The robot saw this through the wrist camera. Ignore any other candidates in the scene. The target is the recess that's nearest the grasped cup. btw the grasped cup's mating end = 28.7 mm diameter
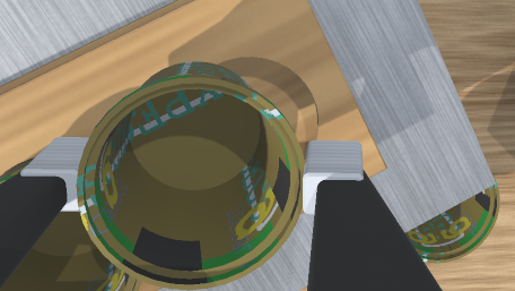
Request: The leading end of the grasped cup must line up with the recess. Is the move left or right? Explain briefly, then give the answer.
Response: Leading end at (195, 128), recess at (248, 127)
Gap along the axis ≈ 6.2 mm
Pushed straight in, it lands at (195, 119)
Its miss has a component of 50.7 px left
Scale that way ≈ 4.62 px/mm
Offset = 50.7 / 4.62 = 11.0 mm
So: Right
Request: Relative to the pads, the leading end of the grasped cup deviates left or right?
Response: Left
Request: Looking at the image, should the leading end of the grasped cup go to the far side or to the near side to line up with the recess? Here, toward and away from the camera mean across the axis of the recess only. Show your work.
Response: Leading end at (195, 128), recess at (248, 127)
Gap along the axis ≈ 6.2 mm
Pushed straight in, it lands at (195, 119)
Its miss has a component of 17.2 px to the near side
Scale that way ≈ 4.35 px/mm
Offset = 17.2 / 4.35 = 4.0 mm
So: Far side
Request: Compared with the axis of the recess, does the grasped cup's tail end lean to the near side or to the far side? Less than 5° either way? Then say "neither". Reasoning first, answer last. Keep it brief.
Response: Leading end at (195, 128)
30 mm back along its center line: (195, 182)
If it were straight, that would be at (199, 182)
The difference has a component of 0.7 px to the near side
At about 5.53 px/mm, that's 0.7 / 5.53 = 0.1 mm
Its tail end leans asin(0.1 / 30) = 0° that way
So: neither
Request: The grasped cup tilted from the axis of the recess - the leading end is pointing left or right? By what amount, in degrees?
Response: Right, 1°
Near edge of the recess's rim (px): (236, 58)
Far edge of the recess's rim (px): (259, 193)
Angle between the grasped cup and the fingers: 12°
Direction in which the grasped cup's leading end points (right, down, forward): [-0.19, -0.21, 0.96]
